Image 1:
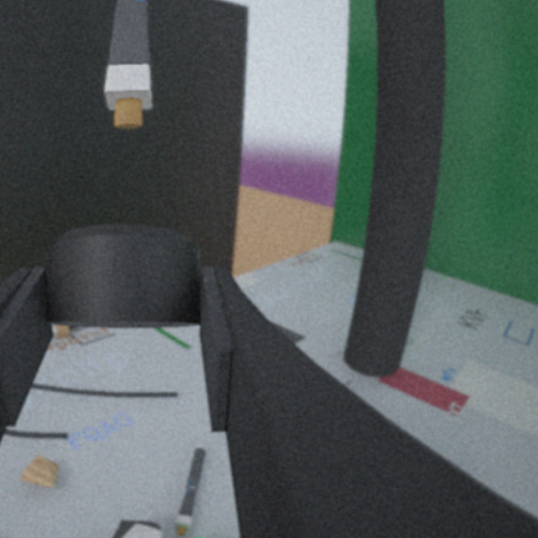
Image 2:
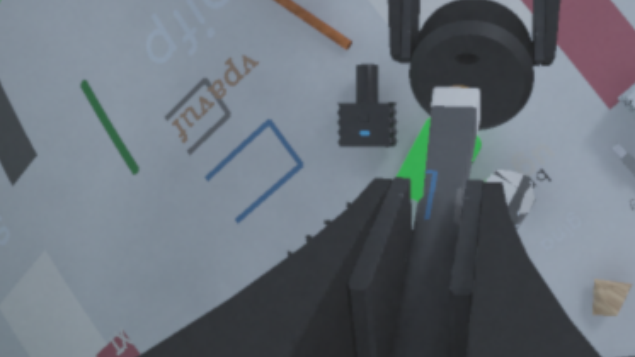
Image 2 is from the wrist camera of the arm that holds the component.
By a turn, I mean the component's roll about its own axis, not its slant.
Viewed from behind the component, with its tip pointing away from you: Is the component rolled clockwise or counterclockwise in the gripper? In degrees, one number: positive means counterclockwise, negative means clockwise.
0

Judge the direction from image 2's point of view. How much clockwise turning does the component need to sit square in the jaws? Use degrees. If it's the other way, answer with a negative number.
0
